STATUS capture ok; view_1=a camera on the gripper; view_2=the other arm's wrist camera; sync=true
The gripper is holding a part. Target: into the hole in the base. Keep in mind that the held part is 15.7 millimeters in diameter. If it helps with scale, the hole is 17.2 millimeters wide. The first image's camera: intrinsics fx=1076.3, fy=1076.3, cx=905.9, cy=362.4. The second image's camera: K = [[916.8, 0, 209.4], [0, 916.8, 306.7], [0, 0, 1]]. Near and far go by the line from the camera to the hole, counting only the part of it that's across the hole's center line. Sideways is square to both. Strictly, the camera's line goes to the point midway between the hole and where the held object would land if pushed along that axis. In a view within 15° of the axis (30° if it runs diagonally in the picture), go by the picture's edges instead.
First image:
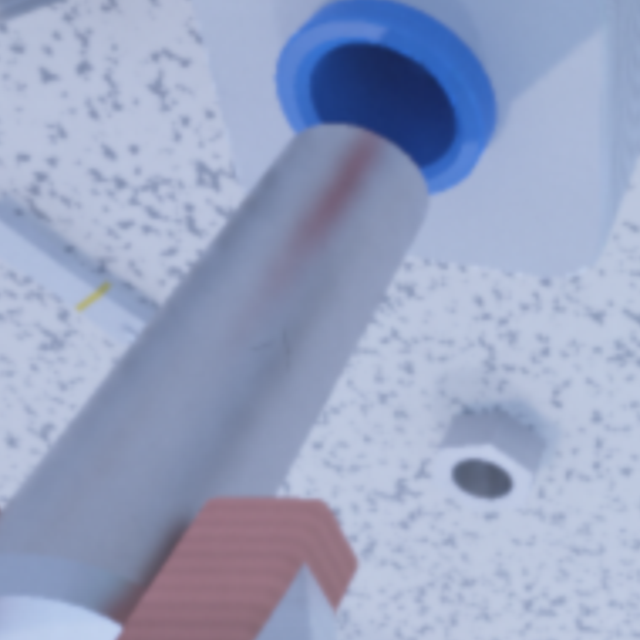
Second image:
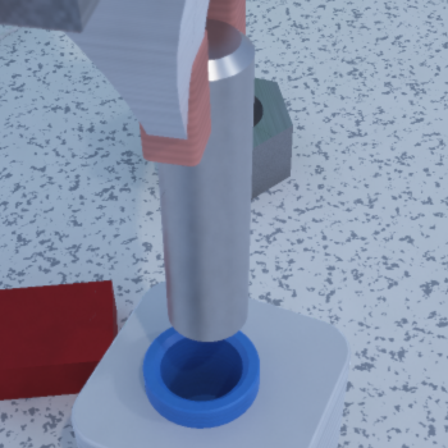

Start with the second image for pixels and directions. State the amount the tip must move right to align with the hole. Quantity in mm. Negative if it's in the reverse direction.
-1.8
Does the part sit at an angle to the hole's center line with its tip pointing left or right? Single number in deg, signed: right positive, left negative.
-0.9
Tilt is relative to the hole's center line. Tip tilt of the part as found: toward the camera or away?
As found, the tip is tilted 2.0° toward the camera.
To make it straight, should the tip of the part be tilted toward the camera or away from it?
The tip should be tilted 2.0° away from the camera.
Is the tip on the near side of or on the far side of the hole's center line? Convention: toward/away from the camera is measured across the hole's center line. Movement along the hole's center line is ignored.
far side
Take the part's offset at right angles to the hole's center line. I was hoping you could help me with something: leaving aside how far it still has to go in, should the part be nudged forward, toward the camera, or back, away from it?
forward
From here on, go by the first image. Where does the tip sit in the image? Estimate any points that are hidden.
[362, 177]
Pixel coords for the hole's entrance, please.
[380, 113]
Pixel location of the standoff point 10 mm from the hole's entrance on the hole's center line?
[347, 156]
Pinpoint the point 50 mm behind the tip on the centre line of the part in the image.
[139, 519]
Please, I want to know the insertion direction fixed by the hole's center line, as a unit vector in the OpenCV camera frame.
[0.01, -0.66, 0.75]
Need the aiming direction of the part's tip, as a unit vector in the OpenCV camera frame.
[-0.03, -0.67, 0.74]
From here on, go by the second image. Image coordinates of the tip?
[208, 318]
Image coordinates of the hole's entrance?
[201, 363]
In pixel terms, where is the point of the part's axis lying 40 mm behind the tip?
[204, 155]
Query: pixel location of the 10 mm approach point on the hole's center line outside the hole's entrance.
[199, 332]
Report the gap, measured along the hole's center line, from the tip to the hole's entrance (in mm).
12.3 mm
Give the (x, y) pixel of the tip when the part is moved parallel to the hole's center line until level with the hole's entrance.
[209, 356]
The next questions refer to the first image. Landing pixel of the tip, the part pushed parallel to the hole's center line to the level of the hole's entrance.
[401, 123]
